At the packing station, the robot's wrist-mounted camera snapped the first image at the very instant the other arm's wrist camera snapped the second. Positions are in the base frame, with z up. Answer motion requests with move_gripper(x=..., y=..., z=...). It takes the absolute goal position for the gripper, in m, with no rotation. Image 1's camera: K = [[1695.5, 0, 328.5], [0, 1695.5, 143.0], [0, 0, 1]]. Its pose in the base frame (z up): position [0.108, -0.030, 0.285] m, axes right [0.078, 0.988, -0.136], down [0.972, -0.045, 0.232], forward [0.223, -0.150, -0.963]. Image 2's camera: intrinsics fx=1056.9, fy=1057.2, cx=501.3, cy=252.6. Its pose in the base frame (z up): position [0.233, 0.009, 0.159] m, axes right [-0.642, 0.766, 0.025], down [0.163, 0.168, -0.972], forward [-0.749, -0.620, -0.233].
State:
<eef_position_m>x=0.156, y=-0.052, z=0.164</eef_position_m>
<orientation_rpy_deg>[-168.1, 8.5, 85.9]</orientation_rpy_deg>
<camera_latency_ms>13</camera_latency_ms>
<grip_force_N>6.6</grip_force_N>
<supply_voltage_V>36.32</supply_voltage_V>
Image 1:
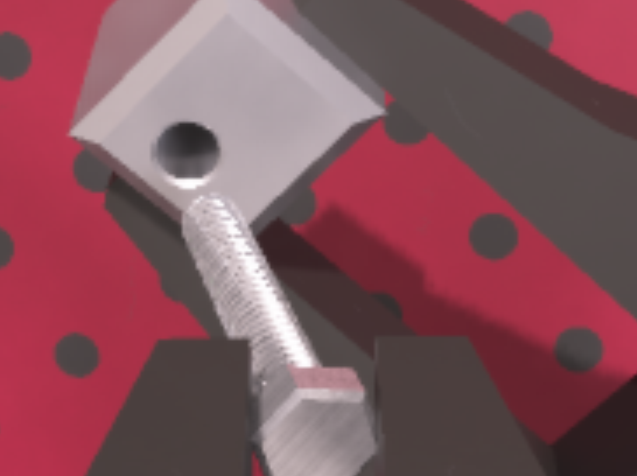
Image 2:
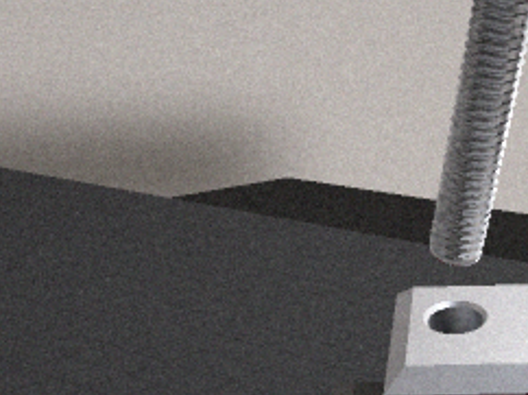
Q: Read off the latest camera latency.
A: 13 ms
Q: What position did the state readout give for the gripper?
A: x=0.156, y=-0.052, z=0.164
